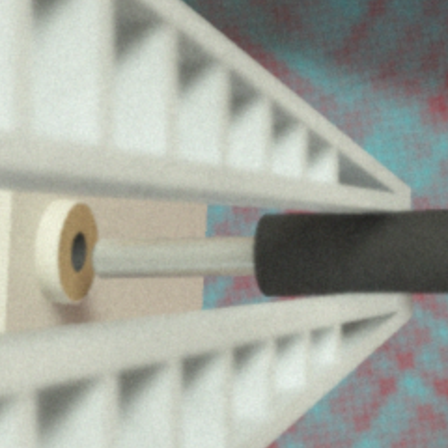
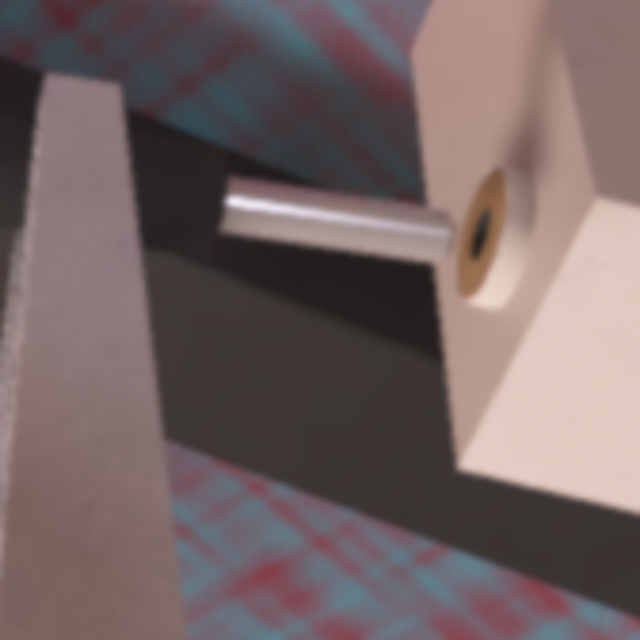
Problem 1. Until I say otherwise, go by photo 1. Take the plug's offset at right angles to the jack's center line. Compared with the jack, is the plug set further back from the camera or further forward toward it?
Further forward
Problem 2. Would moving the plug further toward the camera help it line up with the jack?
No
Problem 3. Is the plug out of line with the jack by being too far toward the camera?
Yes
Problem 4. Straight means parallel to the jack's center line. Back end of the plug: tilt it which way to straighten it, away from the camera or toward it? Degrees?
Away from the camera, 4°
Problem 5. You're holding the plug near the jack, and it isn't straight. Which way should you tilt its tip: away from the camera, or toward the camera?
toward
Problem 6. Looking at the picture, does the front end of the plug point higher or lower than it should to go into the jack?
lower
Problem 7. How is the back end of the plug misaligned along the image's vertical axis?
Tilted up
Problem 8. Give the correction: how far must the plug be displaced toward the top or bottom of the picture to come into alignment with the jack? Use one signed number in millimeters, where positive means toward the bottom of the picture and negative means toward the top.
-0.6 mm
